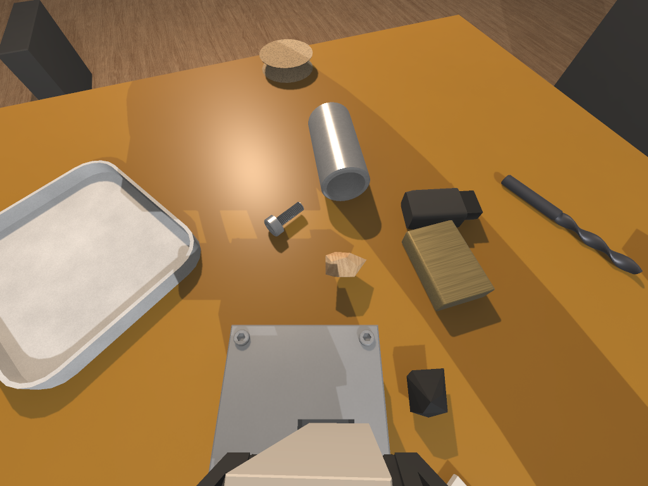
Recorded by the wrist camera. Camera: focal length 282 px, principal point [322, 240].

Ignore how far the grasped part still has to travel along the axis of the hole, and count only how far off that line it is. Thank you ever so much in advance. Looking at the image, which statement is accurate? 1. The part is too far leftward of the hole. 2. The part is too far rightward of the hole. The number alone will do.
2
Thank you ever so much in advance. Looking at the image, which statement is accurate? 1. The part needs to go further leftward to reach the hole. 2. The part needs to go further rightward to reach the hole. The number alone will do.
1
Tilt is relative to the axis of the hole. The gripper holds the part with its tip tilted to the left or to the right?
The tip is tilted to the right.
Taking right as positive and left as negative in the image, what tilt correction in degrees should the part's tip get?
-6°
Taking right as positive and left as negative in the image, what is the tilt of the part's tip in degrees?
6°
